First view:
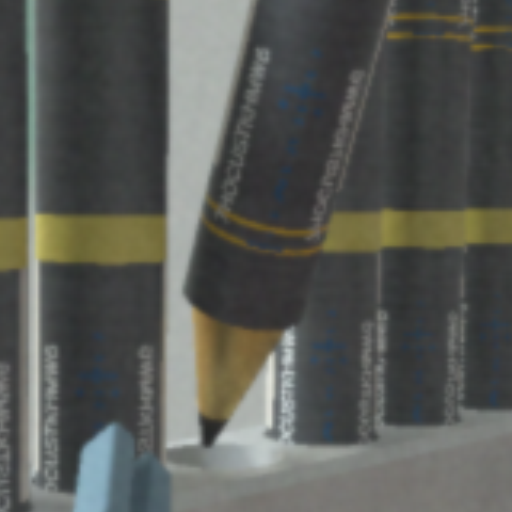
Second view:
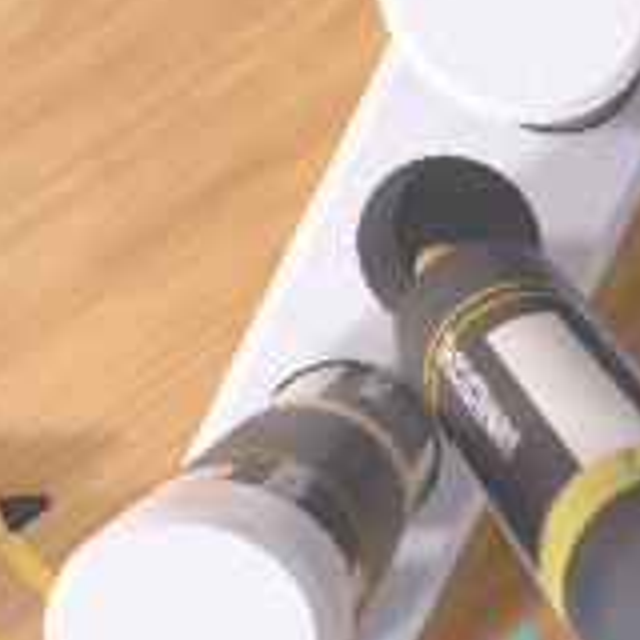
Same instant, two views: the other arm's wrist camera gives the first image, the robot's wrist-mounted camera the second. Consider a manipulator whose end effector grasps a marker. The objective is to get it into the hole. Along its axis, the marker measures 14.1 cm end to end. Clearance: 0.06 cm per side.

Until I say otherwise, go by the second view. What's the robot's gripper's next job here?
Swing the marker's tail end 16 degrees left and 15 degrees up in the image, pivoting on its leading end. Shift the marker 2.2 mm right. Then slide it straight in.
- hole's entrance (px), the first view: x=220, y=455
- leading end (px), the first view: x=206, y=444
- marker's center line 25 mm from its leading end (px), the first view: x=242, y=303
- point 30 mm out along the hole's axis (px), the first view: x=223, y=263
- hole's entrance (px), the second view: x=450, y=247
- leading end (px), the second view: x=428, y=251
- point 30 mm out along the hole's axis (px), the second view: x=429, y=262
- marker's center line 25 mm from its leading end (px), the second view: x=488, y=330
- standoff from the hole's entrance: 1.6 mm
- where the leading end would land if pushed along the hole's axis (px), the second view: x=429, y=250
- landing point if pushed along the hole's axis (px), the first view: x=206, y=454
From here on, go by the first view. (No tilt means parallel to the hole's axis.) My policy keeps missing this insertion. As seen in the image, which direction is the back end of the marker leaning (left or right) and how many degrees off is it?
Right, 12 degrees
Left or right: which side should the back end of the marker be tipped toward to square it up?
Left
